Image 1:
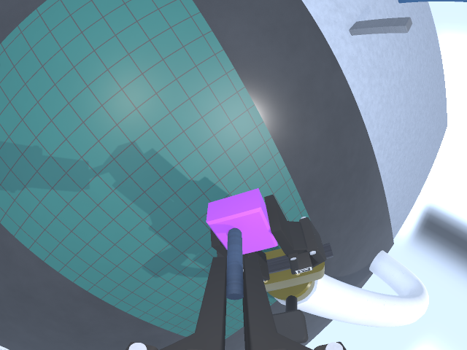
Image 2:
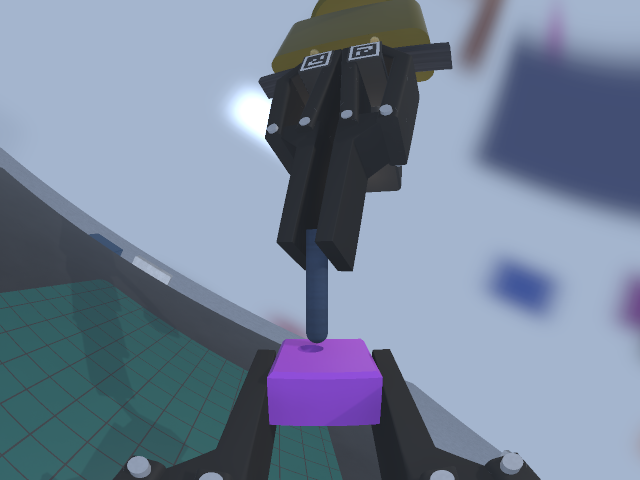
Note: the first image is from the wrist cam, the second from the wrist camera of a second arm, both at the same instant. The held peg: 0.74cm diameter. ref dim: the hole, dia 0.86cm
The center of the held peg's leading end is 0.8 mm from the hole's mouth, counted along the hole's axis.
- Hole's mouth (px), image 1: (234, 233)
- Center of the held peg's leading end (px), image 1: (234, 229)
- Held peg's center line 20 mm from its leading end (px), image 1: (234, 261)
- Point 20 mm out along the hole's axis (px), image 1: (234, 265)
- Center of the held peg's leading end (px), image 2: (317, 342)
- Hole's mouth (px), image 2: (310, 348)
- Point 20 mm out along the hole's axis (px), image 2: (310, 288)
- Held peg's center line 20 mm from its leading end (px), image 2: (316, 284)
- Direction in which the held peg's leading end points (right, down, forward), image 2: [0.00, 1.00, -0.05]
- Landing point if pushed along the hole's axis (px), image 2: (317, 345)
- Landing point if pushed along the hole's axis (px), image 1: (234, 228)
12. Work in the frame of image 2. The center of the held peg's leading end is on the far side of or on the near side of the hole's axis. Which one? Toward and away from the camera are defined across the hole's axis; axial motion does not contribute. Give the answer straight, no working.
Far side
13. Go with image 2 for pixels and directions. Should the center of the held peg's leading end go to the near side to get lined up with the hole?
Yes
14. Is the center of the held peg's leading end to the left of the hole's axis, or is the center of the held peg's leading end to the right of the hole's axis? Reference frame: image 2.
Right
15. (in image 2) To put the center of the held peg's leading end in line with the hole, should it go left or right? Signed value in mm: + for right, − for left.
-2.2
